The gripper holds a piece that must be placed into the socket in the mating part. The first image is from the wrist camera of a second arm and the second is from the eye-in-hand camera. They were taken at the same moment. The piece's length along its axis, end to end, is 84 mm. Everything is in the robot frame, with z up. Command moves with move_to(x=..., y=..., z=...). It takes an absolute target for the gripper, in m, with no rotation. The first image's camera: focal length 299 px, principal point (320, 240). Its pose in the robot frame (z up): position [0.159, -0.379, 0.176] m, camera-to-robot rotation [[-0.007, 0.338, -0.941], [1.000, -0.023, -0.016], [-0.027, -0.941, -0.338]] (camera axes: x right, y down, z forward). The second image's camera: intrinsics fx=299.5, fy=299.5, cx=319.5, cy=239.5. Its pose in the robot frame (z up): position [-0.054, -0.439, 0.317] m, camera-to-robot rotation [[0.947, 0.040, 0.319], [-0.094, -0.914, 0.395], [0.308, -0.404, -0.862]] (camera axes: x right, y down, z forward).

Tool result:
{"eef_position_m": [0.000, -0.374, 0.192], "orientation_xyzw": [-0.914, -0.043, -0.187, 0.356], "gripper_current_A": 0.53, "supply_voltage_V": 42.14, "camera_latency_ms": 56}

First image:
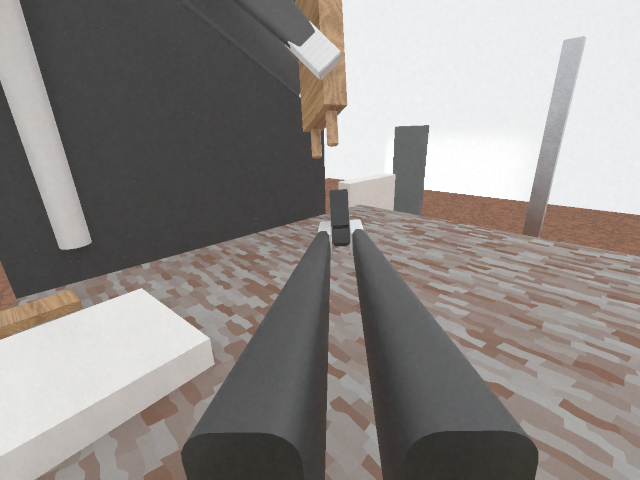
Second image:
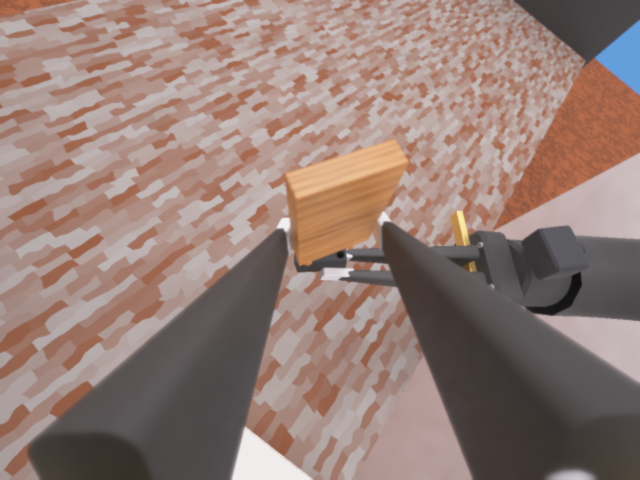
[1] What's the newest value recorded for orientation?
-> [-0.914, -0.043, -0.187, 0.356]
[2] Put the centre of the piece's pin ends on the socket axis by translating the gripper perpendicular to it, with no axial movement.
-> move_to(x=-0.004, y=-0.368, z=0.191)
